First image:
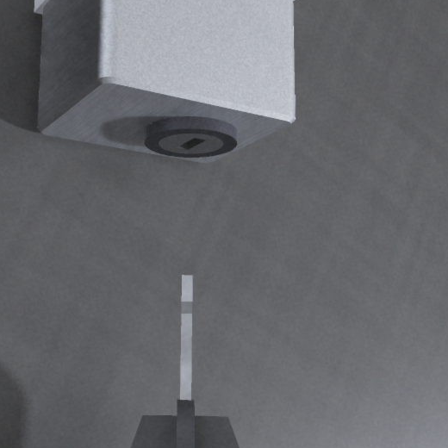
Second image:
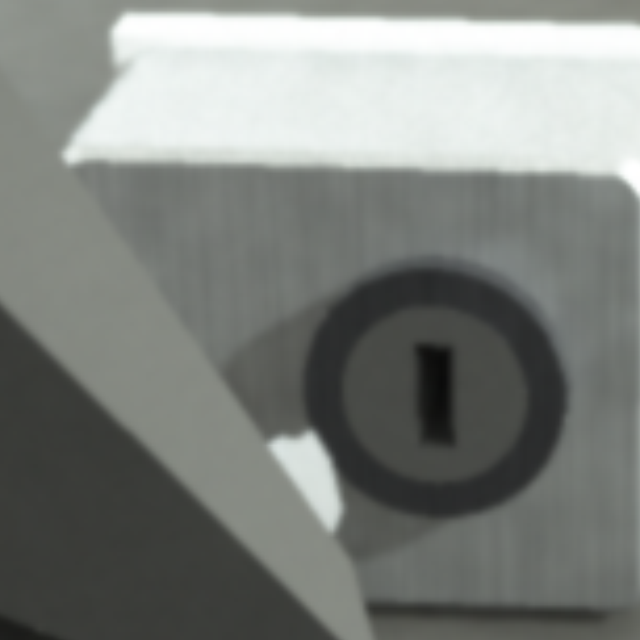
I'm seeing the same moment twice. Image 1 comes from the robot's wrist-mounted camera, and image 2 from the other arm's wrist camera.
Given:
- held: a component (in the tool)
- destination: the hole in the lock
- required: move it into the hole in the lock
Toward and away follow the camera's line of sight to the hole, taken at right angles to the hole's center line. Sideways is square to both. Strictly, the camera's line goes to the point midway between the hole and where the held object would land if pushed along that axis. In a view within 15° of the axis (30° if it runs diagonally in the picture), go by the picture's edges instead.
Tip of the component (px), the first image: (187, 276)
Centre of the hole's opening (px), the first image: (190, 143)
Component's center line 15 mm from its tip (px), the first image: (186, 360)
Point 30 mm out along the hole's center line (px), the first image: (189, 296)
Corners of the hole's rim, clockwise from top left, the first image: (175, 147), (194, 137), (206, 139), (187, 149)
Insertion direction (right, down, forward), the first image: [0.01, -0.98, 0.21]
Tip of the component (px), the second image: (306, 451)
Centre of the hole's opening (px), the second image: (434, 395)
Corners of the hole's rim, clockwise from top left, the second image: (413, 343), (453, 344), (455, 447), (416, 446)
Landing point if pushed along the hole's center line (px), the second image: (368, 300)
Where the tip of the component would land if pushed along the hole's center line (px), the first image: (188, 130)

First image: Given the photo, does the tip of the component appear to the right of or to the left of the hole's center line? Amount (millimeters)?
0.5 mm left

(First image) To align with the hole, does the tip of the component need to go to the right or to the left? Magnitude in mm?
0.5 mm right

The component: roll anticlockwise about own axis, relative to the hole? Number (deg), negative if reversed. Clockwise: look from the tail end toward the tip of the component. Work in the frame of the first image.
29

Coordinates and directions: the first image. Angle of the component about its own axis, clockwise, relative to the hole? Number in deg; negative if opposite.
-29

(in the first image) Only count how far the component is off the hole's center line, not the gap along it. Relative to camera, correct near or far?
Far

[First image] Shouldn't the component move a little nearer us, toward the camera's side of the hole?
No

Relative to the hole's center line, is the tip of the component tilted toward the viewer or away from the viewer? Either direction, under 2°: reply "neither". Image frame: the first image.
neither

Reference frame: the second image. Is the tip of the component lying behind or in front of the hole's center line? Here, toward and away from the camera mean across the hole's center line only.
In front
